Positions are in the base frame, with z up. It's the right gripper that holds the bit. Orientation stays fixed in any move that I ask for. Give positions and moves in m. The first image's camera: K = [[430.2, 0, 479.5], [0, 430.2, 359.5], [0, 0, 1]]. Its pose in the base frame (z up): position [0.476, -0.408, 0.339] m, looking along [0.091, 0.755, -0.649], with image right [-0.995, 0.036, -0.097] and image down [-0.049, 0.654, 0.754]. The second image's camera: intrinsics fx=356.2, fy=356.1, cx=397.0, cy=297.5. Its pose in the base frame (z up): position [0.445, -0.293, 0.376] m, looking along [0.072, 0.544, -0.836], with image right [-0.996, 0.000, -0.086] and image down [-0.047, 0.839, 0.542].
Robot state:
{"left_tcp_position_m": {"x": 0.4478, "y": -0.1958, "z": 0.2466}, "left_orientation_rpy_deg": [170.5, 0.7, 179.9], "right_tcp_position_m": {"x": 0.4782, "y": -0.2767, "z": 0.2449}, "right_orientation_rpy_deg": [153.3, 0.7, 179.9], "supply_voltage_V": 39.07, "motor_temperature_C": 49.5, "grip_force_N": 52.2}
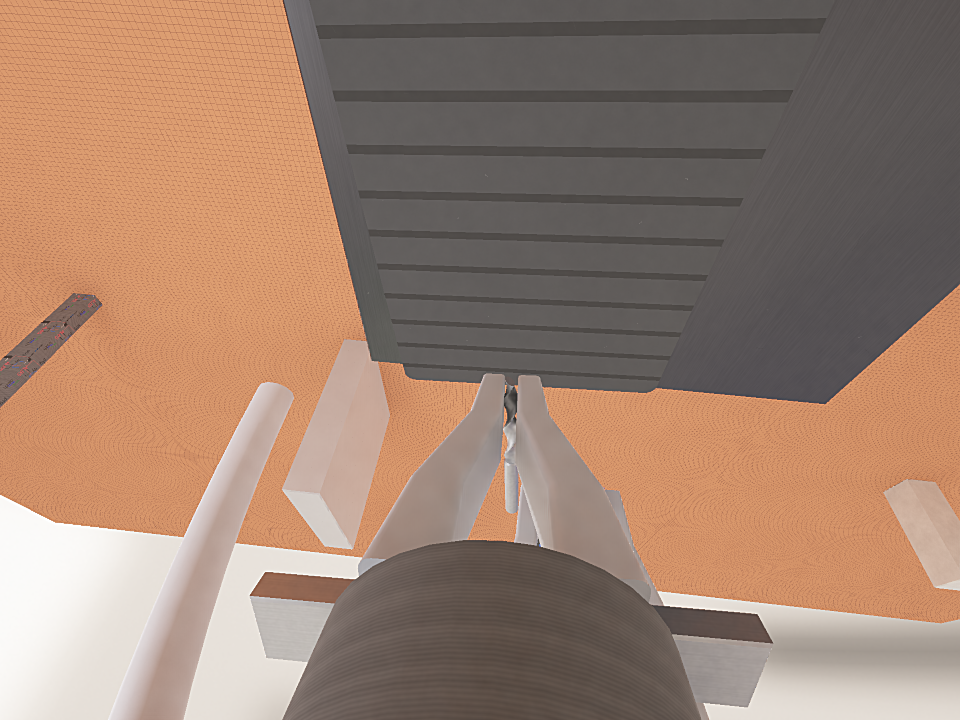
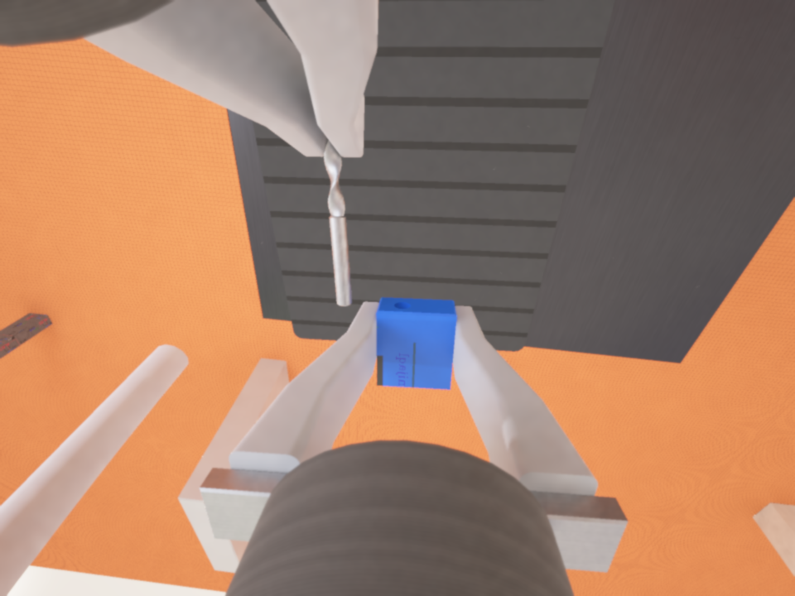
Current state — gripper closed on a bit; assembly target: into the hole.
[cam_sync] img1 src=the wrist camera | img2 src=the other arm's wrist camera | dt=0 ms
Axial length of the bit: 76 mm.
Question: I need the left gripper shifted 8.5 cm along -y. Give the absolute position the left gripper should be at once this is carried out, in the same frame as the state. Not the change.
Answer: {"x": 0.4478, "y": -0.2808, "z": 0.2466}
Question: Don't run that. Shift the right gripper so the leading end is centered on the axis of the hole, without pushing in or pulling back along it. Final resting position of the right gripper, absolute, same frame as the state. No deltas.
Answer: {"x": 0.4561, "y": -0.2751, "z": 0.2358}
